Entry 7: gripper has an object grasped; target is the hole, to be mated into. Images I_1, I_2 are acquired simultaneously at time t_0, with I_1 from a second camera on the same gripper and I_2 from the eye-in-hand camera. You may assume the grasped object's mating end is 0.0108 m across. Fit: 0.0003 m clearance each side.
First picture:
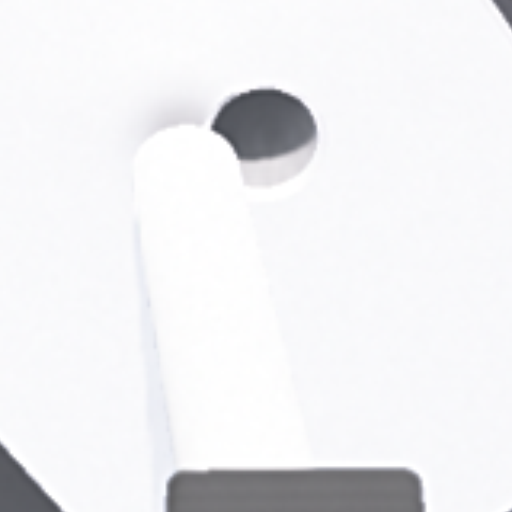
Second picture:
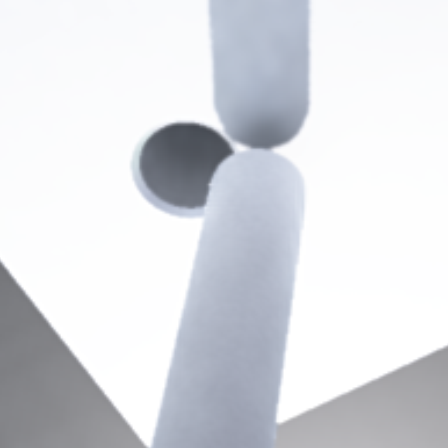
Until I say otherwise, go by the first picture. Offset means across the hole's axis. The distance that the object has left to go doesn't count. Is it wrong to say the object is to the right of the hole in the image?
Yes
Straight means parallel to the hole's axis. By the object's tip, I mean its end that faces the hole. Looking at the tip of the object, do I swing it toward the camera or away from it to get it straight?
Away
